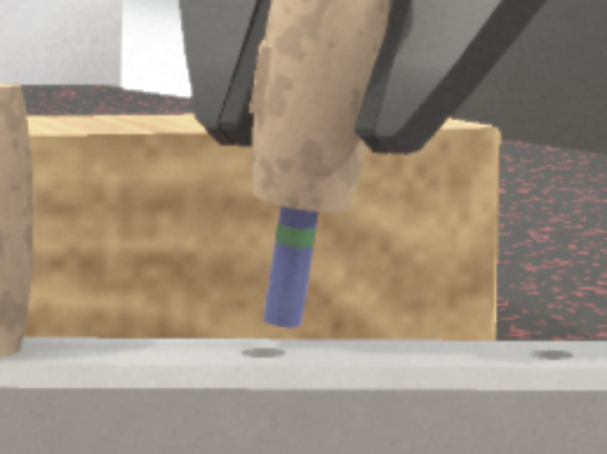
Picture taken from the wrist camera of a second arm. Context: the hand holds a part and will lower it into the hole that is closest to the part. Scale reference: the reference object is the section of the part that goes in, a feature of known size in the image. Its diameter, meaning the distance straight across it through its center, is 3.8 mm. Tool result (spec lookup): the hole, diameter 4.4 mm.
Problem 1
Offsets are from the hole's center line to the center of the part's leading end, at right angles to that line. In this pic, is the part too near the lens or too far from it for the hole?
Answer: Too far
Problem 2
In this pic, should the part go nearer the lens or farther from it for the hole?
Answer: Nearer
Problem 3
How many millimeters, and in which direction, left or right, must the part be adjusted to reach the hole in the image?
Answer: 2 mm, left
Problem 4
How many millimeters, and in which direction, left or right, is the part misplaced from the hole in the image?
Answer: 2 mm, right
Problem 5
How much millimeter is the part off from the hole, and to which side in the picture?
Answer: 2 mm to the right
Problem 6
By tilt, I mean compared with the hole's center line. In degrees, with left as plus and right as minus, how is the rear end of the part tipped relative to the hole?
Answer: -8°
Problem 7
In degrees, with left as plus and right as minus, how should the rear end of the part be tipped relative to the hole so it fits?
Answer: +8°
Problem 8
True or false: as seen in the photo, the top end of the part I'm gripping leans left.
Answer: False
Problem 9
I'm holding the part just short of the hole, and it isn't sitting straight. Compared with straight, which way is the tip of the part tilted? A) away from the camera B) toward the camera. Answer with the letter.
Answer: A
